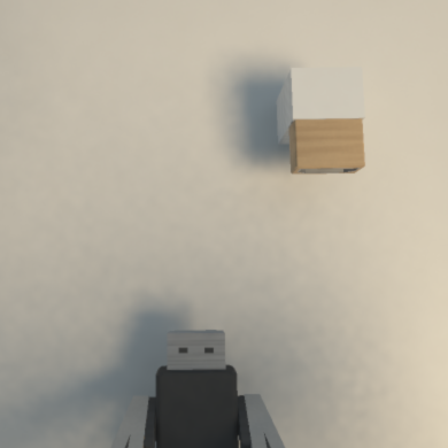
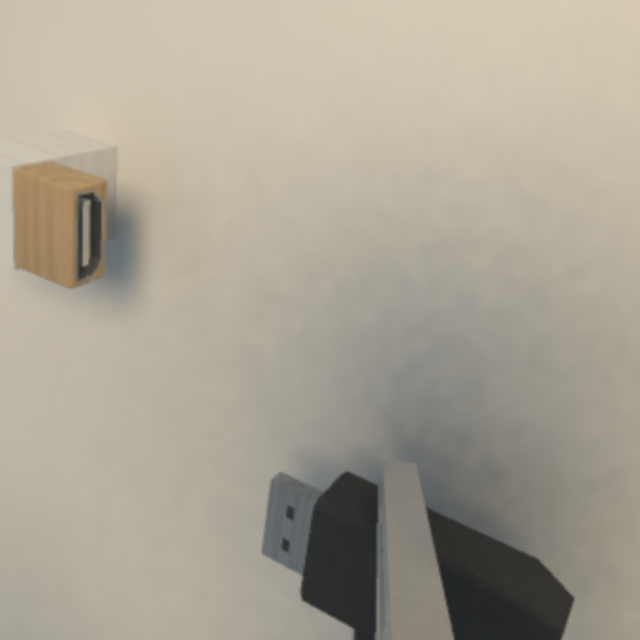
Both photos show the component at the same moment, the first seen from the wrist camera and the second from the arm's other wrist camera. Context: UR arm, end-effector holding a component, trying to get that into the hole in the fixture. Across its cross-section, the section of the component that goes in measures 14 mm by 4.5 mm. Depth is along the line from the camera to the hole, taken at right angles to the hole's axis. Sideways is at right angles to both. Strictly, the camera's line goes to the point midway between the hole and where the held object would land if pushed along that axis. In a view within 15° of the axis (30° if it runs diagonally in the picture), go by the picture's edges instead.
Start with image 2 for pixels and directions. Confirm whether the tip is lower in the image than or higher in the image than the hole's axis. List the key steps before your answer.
Tip at (273, 509), hole at (89, 235)
Gap along the axis ≈ 39.8 mm
Pushed straight in, it lands at (85, 415)
Its miss has a component of 167.3 px toward the bottom of the picture
Scale that way ≈ 6.15 px/mm
Offset = 167.3 / 6.15 = 27.2 mm
Answer: lower

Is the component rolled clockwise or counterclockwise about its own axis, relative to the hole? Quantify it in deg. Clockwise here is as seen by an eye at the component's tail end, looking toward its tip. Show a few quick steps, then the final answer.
Across its tip, its midline runs from (268, 544) to (278, 472)
Matched to the hole, that would run from (268, 544) to (277, 472)
So it's rolled about 1° clockwise
Answer: 1 degree clockwise

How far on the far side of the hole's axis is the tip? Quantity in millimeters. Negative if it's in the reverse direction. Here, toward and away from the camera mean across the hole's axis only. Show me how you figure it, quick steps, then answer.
Image 2: tip at (273, 509), hole at (89, 235)
Image 1: tip at (195, 331), hole at (326, 170)
Let g be the gap along the axis, d the offset away from image 2's camera, and s the offset downward in image 2
s ≈ 27.2 mm
In image 2 it looks 40.8 mm out along the axis: 0.74 g + 0.66 d - 0.09 s = 40.8
In image 1 it looks -32.9 mm across the axis (right is positive): -0.8 d - 0.59 s = -32.9
Solving: g = 39.7 mm, d = 21.1 mm
Answer: +21.1
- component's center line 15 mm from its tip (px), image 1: (196, 394)
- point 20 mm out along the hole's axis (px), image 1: (330, 248)
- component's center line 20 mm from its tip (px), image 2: (385, 566)
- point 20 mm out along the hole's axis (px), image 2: (187, 272)
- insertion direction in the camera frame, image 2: [-0.88, -0.28, 0.37]
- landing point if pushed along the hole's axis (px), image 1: (193, 172)

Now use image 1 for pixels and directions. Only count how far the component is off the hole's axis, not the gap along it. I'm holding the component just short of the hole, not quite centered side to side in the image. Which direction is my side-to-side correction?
Rightward.
